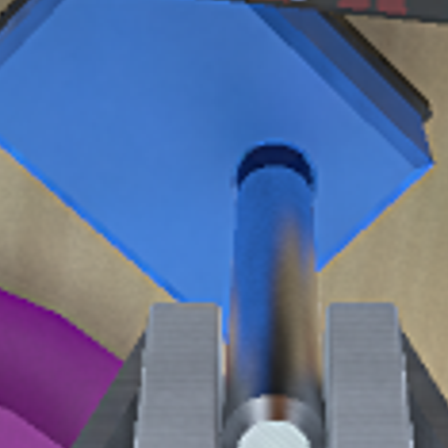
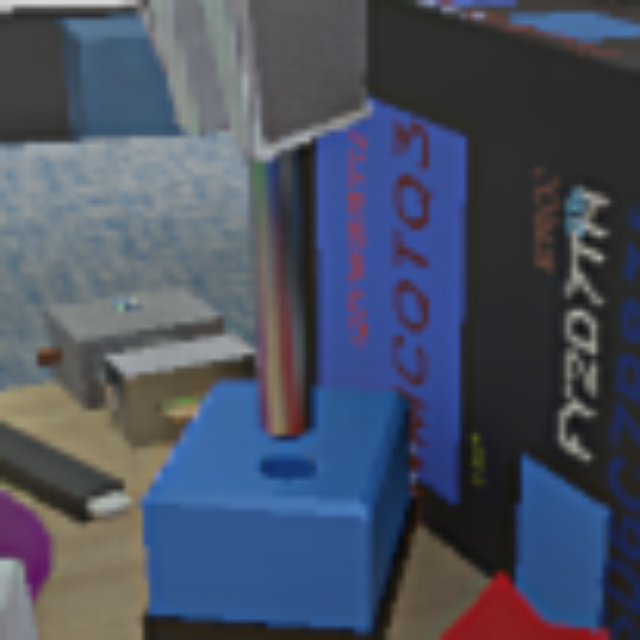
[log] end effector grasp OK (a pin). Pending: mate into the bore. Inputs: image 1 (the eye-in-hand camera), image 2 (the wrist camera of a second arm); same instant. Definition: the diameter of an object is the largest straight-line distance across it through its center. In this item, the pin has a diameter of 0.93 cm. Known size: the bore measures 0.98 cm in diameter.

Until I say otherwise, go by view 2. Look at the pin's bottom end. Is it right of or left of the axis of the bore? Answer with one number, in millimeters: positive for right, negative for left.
0
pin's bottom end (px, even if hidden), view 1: x=274, y=197
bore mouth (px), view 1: x=274, y=182
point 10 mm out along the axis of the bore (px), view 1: x=274, y=210
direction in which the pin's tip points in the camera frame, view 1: [-0.02, -0.42, 0.91]
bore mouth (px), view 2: x=288, y=465
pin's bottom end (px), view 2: x=288, y=433
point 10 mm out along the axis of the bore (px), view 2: x=286, y=409
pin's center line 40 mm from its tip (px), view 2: x=279, y=191
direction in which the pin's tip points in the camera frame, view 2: [-0.04, 0.87, 0.49]
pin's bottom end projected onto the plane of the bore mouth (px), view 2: x=289, y=465
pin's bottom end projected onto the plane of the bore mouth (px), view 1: x=274, y=181
